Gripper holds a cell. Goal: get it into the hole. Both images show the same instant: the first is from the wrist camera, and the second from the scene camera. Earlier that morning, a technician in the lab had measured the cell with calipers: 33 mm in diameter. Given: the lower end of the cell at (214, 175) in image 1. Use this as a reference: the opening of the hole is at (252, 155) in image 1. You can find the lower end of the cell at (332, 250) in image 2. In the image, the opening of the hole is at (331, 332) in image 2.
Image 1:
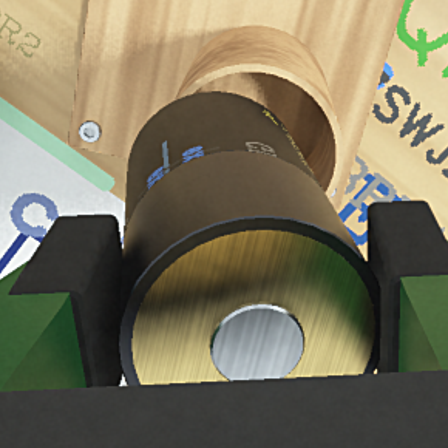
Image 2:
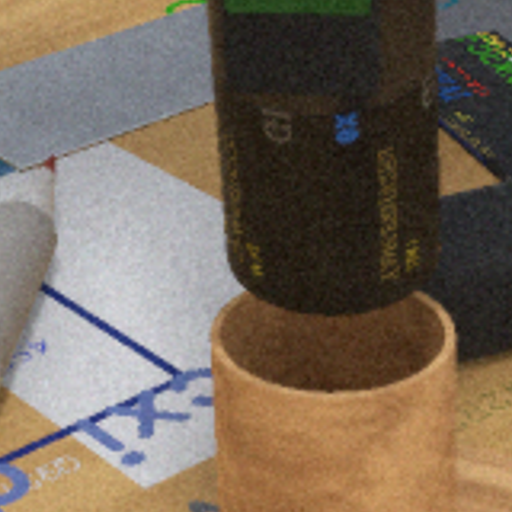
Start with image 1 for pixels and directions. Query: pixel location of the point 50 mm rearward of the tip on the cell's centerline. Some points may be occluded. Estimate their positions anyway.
(246, 299)

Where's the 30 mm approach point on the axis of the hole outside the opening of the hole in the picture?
(248, 211)

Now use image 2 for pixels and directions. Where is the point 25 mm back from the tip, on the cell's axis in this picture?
(326, 117)

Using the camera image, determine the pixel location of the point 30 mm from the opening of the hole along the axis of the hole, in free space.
(327, 157)

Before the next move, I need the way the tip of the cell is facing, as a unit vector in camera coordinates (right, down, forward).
[0.12, 0.86, 0.50]

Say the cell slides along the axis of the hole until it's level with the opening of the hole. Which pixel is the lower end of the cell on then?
(334, 309)

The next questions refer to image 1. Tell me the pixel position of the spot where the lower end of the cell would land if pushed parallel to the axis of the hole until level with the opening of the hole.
(218, 158)

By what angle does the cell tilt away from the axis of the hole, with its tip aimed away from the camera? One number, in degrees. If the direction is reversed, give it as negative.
2

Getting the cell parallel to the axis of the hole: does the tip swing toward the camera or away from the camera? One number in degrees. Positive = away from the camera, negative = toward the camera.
-2

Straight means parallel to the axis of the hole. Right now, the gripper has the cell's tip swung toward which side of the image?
Left

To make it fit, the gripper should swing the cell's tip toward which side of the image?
Right

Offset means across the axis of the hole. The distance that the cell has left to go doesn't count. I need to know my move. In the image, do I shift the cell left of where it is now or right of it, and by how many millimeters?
Right of it, 7 mm

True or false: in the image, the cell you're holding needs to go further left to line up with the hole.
False

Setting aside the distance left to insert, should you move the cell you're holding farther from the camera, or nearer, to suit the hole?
Nearer
